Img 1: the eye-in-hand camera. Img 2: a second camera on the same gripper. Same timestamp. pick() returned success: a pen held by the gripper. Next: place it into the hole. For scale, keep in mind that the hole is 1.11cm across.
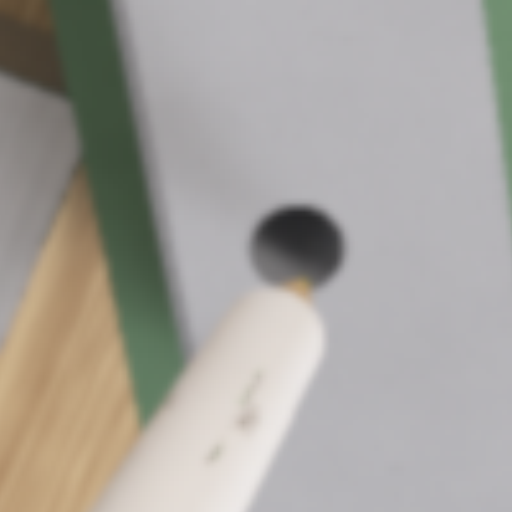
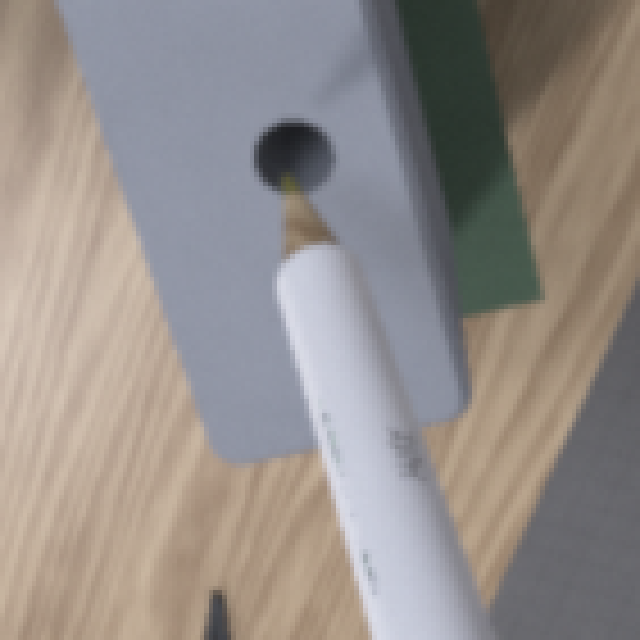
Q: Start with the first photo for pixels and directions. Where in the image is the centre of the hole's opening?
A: (297, 249)
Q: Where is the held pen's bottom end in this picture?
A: (303, 282)
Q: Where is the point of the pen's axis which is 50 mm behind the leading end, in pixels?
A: (225, 415)
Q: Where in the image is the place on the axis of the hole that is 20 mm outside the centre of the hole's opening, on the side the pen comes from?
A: (304, 318)
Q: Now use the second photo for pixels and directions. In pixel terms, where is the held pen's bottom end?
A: (288, 178)
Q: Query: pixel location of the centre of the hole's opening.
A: (294, 158)
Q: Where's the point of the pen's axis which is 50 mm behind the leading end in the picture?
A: (365, 423)
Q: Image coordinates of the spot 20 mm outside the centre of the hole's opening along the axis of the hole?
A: (288, 221)
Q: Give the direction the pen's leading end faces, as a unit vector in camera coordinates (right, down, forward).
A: [-0.20, -0.54, 0.82]
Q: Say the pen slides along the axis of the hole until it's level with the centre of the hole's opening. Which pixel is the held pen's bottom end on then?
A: (290, 153)
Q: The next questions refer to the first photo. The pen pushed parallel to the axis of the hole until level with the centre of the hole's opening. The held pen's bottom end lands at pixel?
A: (300, 255)
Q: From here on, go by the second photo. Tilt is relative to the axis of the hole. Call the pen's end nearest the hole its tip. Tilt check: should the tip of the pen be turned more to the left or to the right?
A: right
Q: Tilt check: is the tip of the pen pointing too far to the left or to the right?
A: left
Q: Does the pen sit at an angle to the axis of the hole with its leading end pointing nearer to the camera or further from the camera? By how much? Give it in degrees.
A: nearer, 6.5°
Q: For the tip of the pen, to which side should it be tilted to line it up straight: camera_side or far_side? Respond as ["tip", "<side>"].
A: ["tip", "far_side"]
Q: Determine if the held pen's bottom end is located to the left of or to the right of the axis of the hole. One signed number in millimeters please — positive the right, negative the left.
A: -0.5
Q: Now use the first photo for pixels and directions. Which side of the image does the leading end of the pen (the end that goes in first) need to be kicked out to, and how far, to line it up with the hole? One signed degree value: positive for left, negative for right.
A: 9.6°
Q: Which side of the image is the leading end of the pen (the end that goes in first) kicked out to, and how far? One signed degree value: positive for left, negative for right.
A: -9.6°
